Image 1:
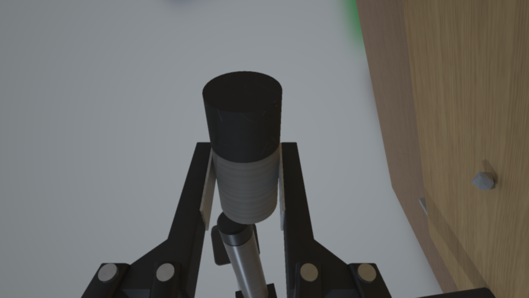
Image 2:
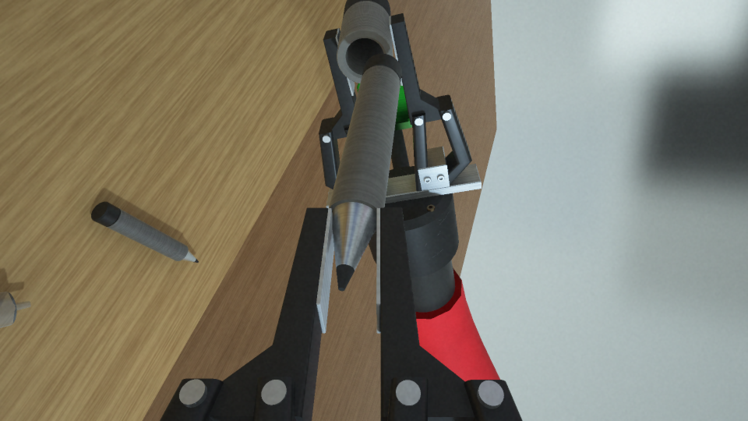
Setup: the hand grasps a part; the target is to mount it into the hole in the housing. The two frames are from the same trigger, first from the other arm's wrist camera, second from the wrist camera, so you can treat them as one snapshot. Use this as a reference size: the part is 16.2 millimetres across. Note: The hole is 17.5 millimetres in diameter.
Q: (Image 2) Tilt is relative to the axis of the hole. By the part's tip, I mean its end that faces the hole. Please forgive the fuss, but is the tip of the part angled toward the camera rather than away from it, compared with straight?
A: Yes
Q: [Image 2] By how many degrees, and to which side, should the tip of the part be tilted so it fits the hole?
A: 6° to the left
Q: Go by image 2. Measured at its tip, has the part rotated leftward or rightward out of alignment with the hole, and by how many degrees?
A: Rightward, 6°
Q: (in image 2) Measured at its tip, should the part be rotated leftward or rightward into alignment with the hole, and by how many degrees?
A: Leftward, 6°
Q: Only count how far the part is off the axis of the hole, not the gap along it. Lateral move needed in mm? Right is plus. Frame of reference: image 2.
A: -8.1 mm
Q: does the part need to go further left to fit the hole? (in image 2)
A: yes
